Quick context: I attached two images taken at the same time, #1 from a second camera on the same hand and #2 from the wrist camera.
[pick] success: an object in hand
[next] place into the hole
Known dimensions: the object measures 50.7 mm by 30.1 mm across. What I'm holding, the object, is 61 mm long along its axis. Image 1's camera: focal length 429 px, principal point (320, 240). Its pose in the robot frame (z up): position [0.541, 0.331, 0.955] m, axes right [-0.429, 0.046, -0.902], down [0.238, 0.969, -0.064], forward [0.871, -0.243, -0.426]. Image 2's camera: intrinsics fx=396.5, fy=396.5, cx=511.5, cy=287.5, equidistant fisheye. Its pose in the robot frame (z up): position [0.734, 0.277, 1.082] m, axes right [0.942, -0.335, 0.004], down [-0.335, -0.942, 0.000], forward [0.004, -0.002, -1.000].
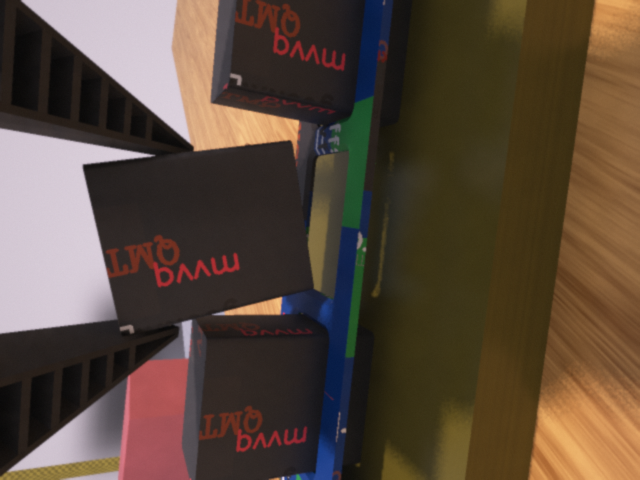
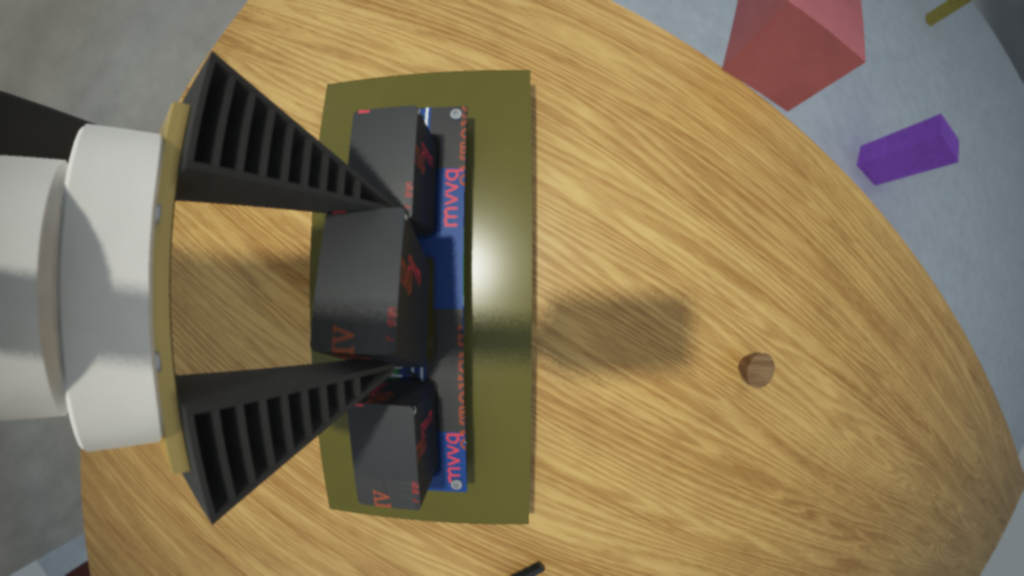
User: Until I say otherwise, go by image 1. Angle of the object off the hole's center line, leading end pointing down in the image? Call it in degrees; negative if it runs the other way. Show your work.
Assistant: Leading end at (289, 214)
50 mm back along its center line: (143, 241)
If it were straight, that would be at (140, 200)
The difference has a component of 40.9 px down in the image
At about 3.15 px/mm, that's 40.9 / 3.15 = 13.0 mm
Its rear end leans asin(13.0 / 50) = 15° that way, so its leading end points up in the image
Answer: -15

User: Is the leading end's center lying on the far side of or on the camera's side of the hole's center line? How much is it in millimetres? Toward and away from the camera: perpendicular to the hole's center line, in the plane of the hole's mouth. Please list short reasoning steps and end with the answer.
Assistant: Image 1: leading end at (289, 214), hole at (319, 222)
Image 2: leading end at (397, 313), hole at (402, 308)
Let g be the gap along the axis, d the offset away from image 1's camera, and s the offset downward in image 1
s ≈ -1.9 mm
In image 1 it looks 11.0 mm out along the axis: 0.91 g + 0.42 d = 11.0
In image 2 it looks 2.9 mm out along the axis: 0.27 g - 0.95 d - 0.16 s = 2.9
Solving: g = 11.8 mm, d = 0.6 mm
Answer: Far side, 0.6 mm

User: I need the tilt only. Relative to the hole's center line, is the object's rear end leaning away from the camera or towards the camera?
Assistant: Away

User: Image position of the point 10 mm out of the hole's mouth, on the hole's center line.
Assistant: (294, 220)

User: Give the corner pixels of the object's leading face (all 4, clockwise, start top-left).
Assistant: (267, 147), (292, 139), (314, 290), (287, 274)

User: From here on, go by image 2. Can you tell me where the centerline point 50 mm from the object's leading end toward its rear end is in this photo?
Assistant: (365, 285)

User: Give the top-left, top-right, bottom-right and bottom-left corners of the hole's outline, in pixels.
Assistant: (373, 257), (432, 256), (433, 360), (374, 358)

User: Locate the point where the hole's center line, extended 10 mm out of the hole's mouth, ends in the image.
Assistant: (396, 309)

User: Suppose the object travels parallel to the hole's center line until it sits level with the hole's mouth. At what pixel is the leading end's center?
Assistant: (403, 312)

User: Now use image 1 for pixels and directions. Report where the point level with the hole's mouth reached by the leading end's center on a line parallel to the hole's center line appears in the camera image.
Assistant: (319, 217)
